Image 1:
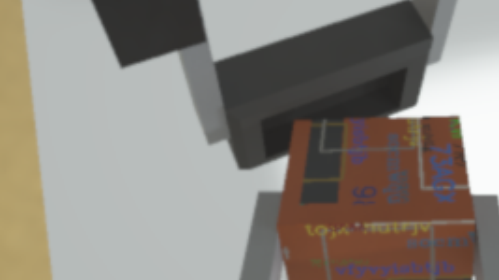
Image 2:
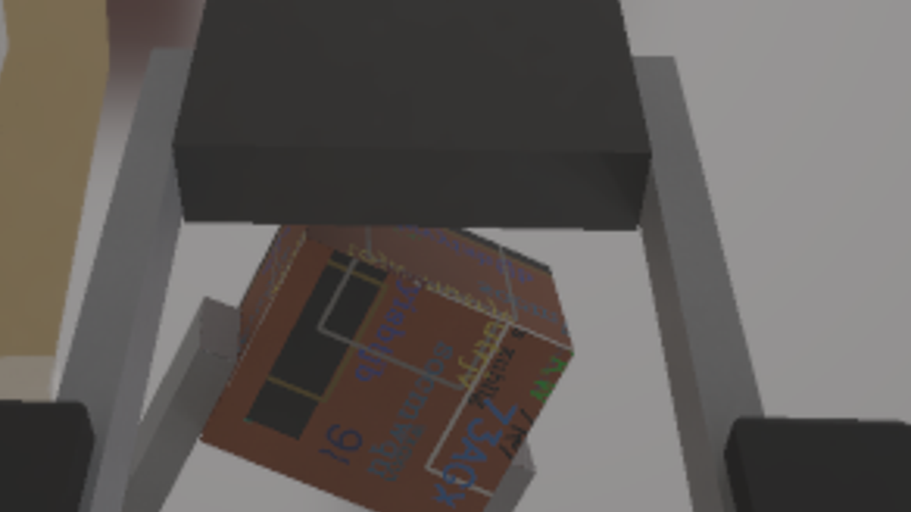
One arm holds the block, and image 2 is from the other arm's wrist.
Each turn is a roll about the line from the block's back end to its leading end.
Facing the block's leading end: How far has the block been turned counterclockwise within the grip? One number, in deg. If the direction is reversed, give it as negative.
-3
